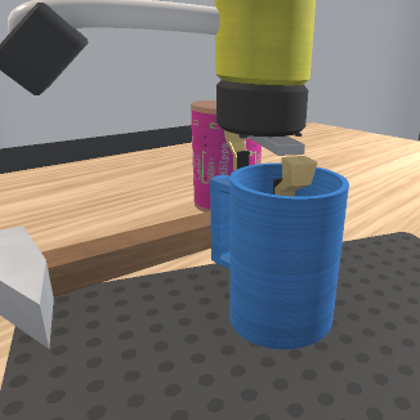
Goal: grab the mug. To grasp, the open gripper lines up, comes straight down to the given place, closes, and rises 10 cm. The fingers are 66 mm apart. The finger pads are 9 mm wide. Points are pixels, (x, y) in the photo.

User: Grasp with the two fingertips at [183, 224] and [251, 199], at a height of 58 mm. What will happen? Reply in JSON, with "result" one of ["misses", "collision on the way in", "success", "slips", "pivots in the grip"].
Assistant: {"result": "success"}
